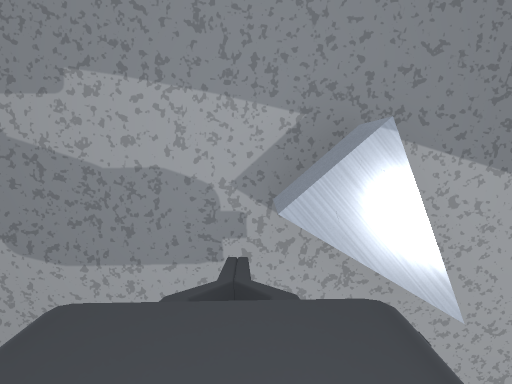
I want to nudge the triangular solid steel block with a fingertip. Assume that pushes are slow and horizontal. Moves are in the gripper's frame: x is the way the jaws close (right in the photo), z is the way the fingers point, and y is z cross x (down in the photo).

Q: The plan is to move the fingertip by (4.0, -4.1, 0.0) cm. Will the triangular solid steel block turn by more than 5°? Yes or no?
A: Yes

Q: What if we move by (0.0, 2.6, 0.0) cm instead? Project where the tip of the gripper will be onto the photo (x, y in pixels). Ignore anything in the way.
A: (239, 319)

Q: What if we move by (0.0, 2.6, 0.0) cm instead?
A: (239, 318)

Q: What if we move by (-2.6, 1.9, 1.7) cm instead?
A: (197, 289)
